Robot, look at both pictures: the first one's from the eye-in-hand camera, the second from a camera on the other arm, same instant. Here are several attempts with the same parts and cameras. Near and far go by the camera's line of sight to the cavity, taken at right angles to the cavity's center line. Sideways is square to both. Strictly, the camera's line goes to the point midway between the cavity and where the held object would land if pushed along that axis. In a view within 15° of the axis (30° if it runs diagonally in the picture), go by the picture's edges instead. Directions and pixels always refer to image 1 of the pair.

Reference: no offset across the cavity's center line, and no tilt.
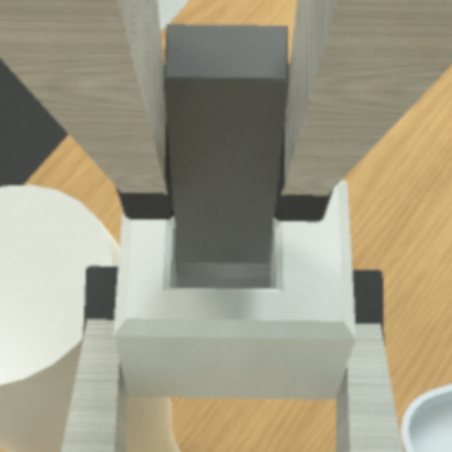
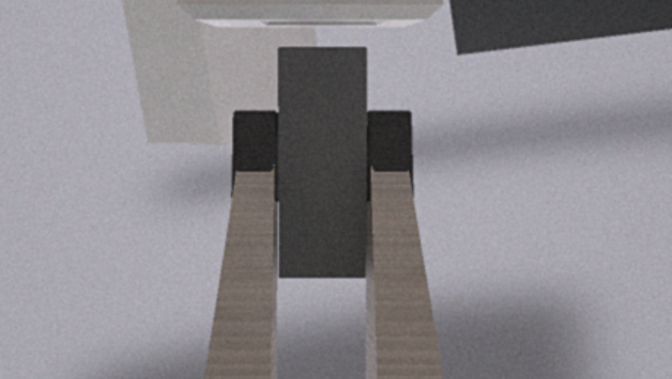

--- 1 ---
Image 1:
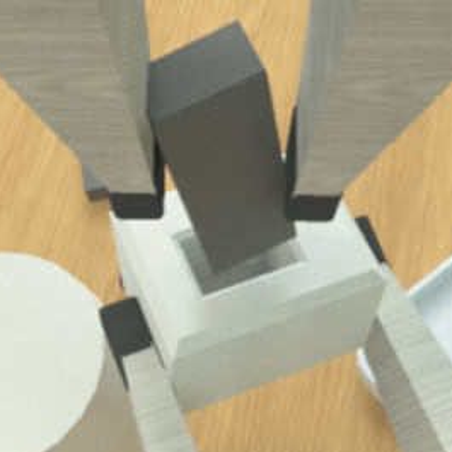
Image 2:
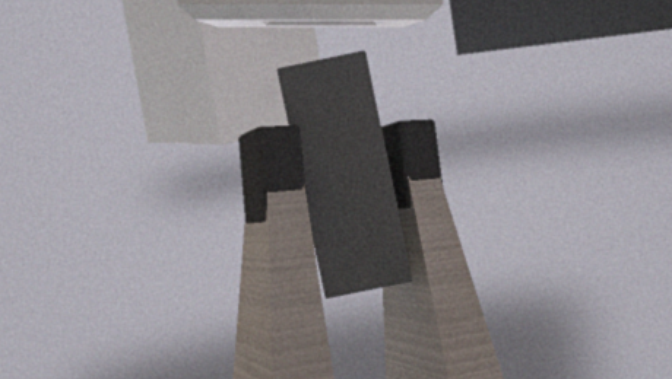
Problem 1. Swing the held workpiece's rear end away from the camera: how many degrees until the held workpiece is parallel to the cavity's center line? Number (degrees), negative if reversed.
6

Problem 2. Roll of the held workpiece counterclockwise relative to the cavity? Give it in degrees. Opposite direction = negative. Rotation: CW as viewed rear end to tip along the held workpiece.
0

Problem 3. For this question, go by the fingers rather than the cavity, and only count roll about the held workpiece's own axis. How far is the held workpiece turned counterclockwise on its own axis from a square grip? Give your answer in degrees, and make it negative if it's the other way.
24

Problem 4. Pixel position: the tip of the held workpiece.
(245, 235)

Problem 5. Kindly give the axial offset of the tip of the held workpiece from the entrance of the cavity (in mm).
6.7 mm

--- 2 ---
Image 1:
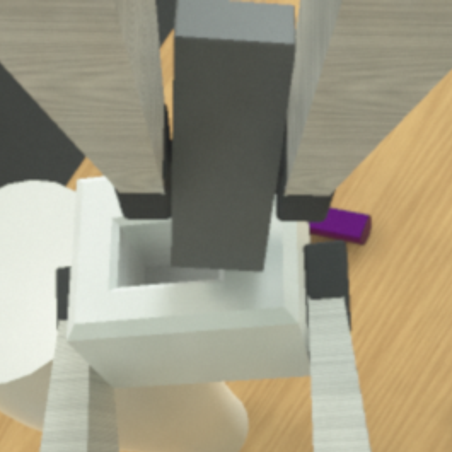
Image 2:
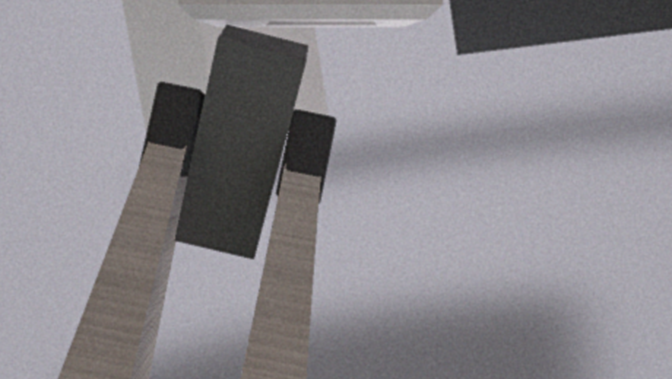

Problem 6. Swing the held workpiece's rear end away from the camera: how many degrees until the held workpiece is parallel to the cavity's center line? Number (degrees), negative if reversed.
-9

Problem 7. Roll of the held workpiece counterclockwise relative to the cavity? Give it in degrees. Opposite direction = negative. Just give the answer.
0

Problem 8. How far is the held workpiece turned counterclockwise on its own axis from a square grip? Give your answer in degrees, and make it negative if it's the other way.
-1

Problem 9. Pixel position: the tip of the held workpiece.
(217, 250)

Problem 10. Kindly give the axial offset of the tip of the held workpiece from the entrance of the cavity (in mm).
3.3 mm
